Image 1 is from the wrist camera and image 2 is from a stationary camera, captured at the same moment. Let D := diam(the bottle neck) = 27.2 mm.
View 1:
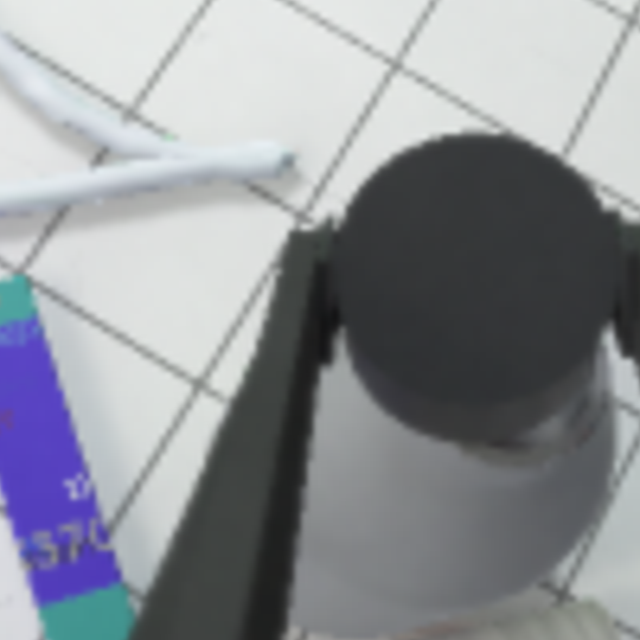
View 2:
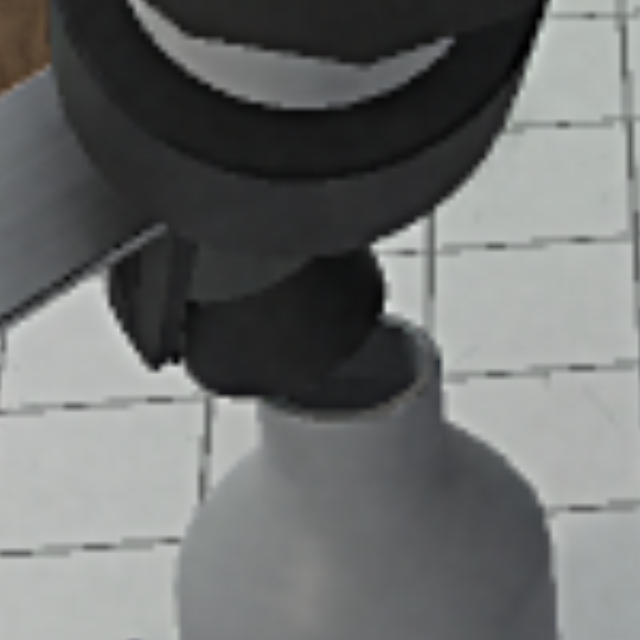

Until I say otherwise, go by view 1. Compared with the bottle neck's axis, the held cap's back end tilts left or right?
Left
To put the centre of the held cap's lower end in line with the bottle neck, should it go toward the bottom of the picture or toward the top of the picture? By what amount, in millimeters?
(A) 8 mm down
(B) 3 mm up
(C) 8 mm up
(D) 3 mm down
D
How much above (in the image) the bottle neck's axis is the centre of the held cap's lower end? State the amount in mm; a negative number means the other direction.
3
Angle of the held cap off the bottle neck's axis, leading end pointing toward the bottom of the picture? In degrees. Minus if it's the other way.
1
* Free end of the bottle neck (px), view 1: (511, 364)
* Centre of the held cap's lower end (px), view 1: (472, 317)
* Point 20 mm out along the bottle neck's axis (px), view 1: (564, 321)
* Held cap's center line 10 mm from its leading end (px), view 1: (474, 291)
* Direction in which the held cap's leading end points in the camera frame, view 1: [0.07, 0.44, 0.89]
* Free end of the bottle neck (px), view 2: (347, 365)
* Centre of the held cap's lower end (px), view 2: (283, 319)
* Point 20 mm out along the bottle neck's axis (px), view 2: (337, 251)
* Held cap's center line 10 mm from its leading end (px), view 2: (262, 269)
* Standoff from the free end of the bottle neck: 10 mm
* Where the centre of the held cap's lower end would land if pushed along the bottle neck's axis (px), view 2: (288, 374)
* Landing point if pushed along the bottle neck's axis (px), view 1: (450, 338)
